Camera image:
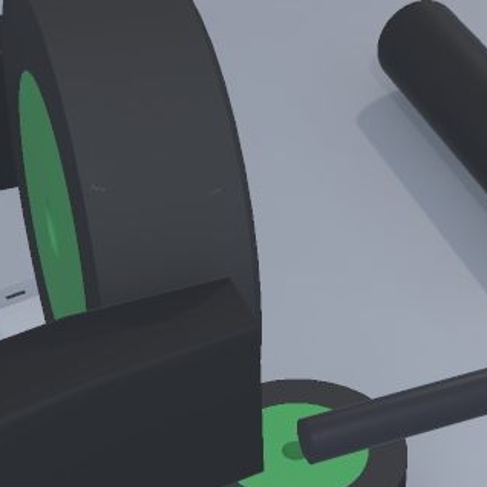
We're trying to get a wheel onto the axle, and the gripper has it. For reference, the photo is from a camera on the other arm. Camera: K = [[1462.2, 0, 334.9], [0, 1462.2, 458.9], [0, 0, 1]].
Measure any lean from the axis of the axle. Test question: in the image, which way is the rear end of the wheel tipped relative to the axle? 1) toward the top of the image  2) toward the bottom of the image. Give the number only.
1
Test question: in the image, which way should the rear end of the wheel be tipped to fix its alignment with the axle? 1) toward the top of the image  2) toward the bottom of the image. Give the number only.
2
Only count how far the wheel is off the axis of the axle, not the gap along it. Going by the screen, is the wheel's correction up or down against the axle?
The correction is down on the screen.
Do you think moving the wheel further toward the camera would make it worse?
No
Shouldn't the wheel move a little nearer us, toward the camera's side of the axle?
Yes
